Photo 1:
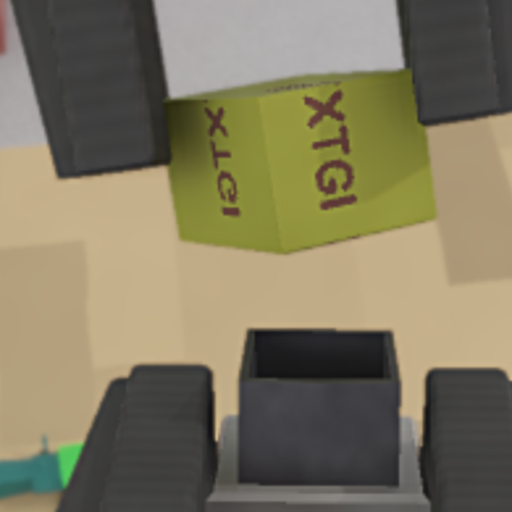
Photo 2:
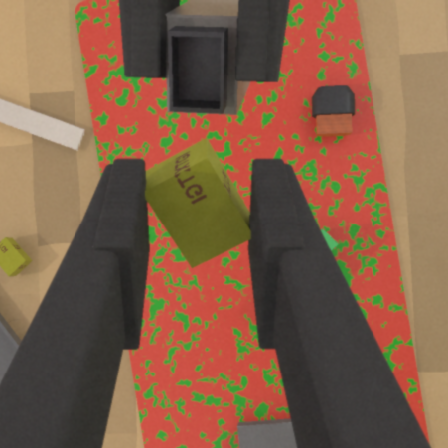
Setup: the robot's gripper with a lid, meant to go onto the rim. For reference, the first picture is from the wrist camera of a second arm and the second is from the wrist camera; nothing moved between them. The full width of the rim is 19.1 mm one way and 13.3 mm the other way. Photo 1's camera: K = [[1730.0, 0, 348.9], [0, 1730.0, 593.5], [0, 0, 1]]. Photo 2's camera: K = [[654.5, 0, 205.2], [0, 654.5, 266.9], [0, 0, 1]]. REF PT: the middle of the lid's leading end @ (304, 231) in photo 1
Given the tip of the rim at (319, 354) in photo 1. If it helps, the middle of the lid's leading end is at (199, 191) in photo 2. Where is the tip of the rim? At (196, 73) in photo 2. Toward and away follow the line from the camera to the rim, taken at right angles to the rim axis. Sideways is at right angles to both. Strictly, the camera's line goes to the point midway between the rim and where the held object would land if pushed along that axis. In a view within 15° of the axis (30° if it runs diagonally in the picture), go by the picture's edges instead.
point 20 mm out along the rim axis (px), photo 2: (181, 91)
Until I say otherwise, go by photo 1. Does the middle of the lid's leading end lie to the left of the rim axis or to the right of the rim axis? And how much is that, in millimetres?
2 mm left
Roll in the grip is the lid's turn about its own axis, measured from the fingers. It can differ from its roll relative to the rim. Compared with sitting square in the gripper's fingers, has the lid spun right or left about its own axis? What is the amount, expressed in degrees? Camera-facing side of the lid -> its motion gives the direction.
30° right
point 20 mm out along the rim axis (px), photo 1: (321, 114)
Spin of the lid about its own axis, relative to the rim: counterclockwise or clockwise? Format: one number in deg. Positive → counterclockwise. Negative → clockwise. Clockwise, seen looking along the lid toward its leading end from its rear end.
30
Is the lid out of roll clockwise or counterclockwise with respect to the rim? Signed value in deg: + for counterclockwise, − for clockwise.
30
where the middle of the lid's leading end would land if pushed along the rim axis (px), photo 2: (202, 184)
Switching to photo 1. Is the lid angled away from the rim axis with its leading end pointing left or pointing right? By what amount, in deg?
9° right
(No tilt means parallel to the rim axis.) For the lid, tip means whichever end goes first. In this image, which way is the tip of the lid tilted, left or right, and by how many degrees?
Right, 9 degrees
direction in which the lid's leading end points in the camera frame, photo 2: [-0.01, -0.49, 0.87]
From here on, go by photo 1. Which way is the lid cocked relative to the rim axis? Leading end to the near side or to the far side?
near side
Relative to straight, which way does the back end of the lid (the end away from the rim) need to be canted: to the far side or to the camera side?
Camera side
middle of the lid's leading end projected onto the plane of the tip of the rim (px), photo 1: (304, 286)
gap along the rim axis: 5 mm
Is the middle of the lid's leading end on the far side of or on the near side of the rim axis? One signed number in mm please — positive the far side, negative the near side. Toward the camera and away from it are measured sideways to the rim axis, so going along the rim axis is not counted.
28
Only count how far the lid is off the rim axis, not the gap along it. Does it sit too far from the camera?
Yes.
